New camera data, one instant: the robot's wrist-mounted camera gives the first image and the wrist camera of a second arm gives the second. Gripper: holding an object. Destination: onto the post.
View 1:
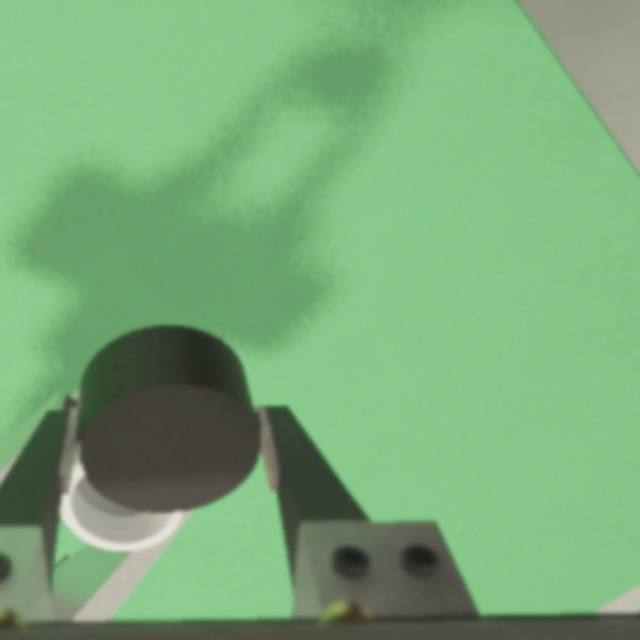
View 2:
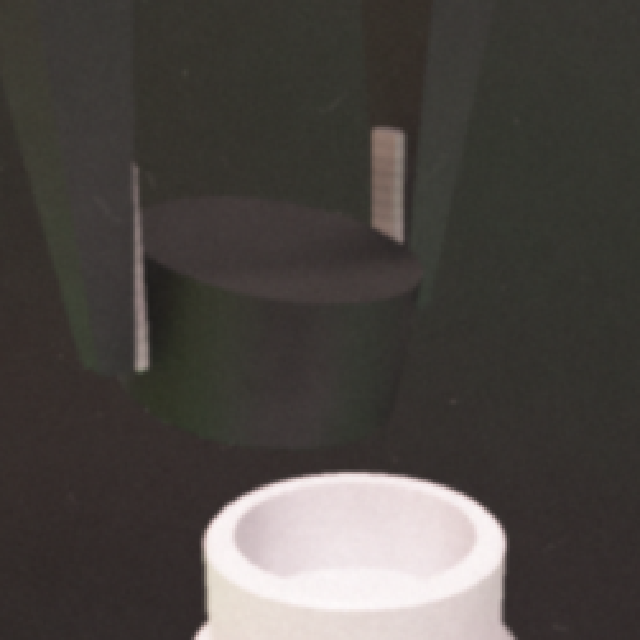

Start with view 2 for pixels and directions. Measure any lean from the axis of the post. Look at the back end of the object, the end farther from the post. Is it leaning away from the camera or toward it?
Toward it
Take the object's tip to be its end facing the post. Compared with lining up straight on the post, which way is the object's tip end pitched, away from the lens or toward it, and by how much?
Away from the lens, 7°
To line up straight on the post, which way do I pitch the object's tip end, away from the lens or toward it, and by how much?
Toward the lens, 7°
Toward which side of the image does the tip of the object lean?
Left
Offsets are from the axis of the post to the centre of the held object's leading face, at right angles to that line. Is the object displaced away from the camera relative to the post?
Yes
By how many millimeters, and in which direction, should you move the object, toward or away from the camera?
30 mm toward the camera
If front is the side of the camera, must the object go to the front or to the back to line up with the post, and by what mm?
To the front, 30 mm.
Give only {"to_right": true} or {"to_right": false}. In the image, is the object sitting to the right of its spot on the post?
{"to_right": false}
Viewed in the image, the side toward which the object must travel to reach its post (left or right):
Right
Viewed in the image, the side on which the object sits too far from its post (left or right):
Left
